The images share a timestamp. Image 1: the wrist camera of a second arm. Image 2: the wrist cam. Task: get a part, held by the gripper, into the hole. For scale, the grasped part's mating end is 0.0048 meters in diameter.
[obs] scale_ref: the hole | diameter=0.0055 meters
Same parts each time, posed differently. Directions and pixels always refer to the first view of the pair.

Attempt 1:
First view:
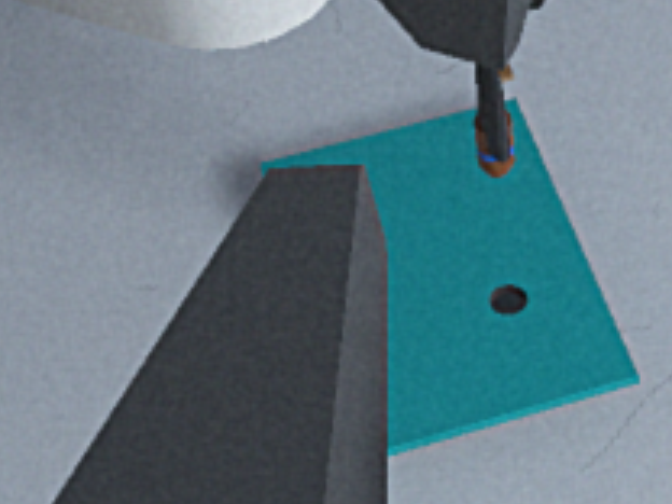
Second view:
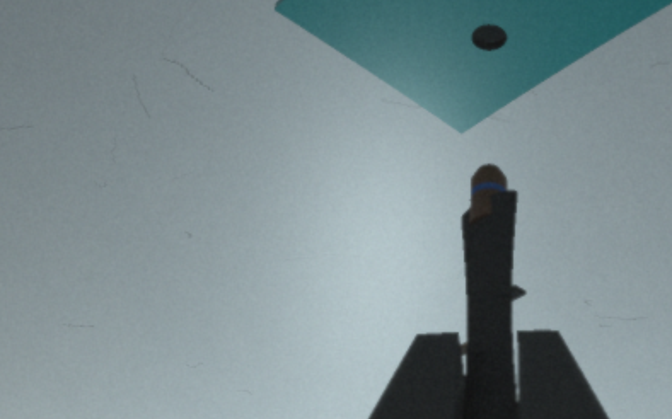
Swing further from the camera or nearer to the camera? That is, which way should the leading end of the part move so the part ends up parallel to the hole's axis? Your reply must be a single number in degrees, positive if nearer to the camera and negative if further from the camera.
0
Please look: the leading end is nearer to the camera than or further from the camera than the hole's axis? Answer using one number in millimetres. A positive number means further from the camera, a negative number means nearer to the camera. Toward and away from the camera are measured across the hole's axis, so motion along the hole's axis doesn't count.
0.0
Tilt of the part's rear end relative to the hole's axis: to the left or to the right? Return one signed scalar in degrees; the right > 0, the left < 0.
0
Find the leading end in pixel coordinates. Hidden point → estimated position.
x=496, y=168
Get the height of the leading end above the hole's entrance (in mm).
27.6

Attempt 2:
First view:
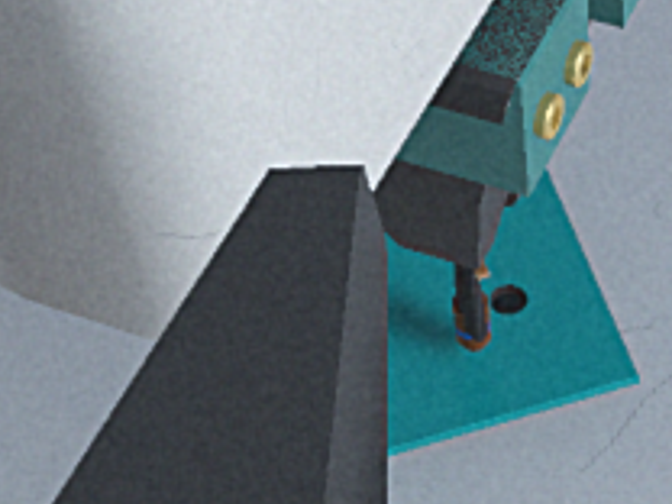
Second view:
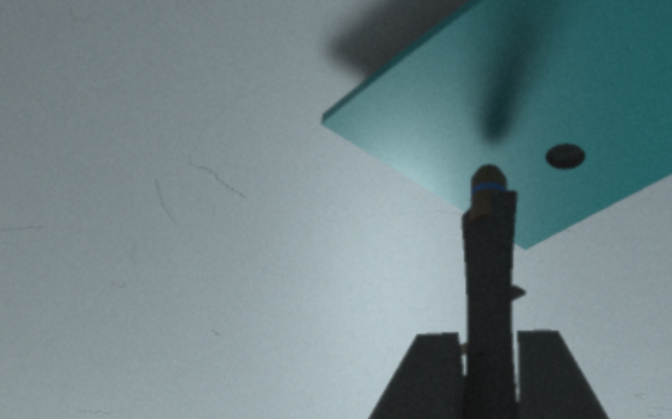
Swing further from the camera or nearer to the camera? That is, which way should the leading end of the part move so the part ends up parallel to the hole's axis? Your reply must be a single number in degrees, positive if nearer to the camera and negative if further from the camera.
0
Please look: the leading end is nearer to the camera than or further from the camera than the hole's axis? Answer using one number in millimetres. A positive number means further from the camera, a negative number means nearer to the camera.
-8.9
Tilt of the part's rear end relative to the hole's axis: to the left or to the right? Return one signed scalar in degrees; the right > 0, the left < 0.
0
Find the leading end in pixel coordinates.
x=474, y=342
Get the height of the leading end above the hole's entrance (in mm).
2.6
